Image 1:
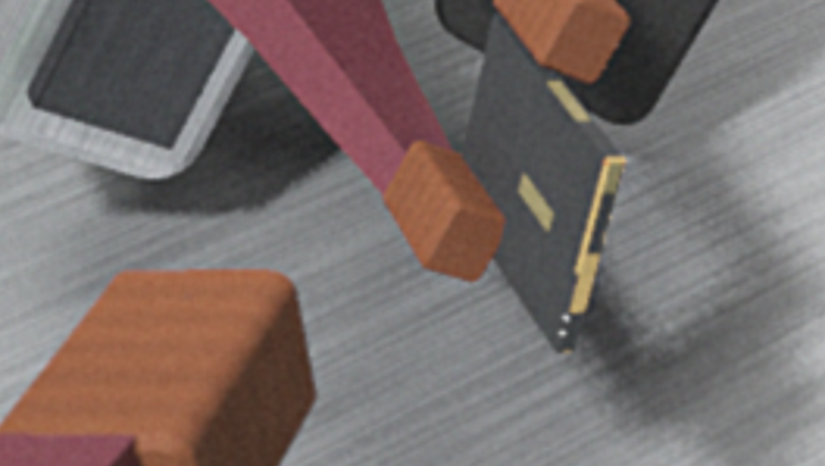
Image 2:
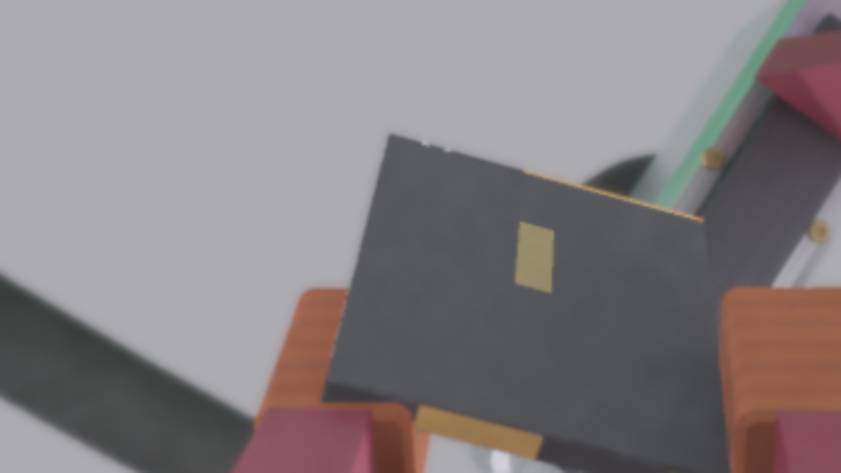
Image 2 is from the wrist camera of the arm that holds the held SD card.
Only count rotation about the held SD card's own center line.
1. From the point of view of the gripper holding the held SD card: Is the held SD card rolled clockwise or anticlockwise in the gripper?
clockwise

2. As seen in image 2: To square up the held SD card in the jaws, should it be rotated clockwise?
no

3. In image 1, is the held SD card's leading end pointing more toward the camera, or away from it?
toward
